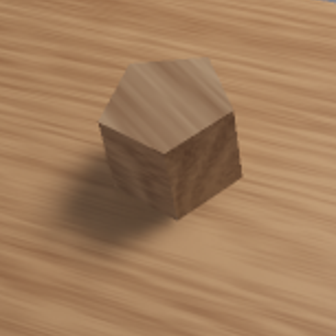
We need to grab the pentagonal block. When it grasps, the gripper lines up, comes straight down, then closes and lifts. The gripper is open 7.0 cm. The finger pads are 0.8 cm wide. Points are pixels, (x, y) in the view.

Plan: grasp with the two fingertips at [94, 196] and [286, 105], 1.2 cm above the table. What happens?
It's held firmly, and lifts cleanly.
